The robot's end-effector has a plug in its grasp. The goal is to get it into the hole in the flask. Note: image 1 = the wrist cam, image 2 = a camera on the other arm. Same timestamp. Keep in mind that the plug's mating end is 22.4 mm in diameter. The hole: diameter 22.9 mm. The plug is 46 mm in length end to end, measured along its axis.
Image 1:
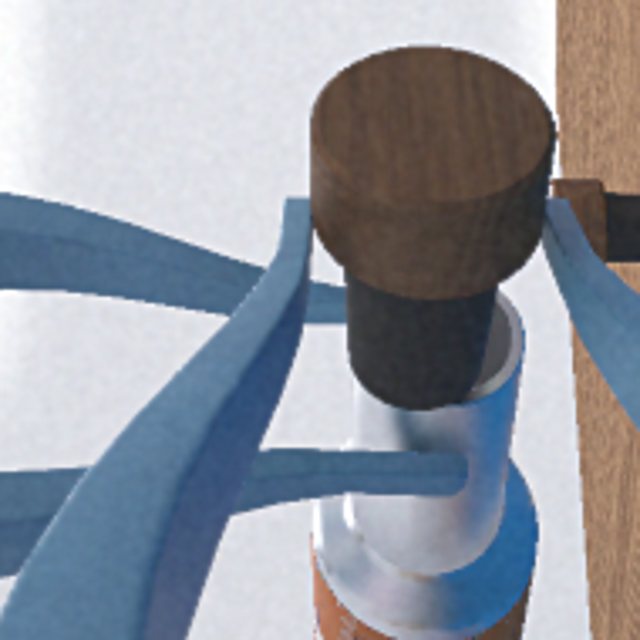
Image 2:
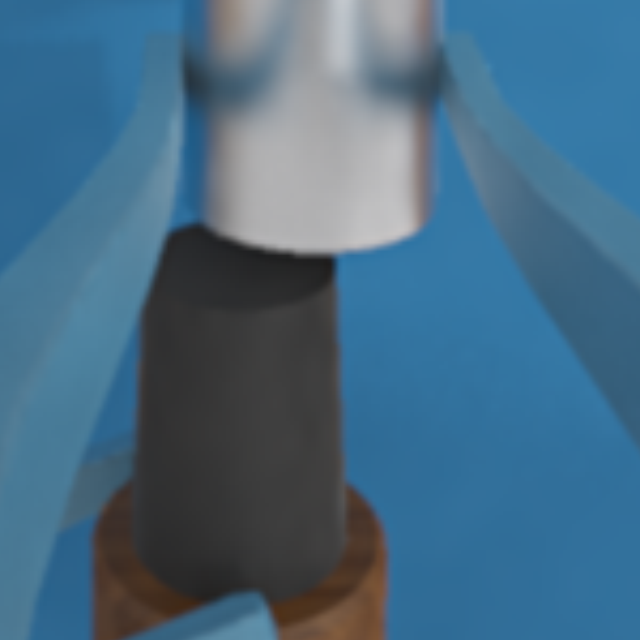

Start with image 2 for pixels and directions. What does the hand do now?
Move the plug 0.0073 m to the right and 0.0048 m away from the viewer. Then slide it straight in.
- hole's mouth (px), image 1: x=439, y=330
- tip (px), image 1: x=415, y=351
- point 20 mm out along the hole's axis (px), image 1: x=446, y=242
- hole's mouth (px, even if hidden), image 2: x=309, y=195
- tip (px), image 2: x=239, y=260
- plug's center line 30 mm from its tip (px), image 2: x=238, y=534
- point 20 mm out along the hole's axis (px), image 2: x=308, y=376
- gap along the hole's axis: 0.0050 m
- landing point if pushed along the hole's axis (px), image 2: x=239, y=214
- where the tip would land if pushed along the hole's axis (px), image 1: x=414, y=372
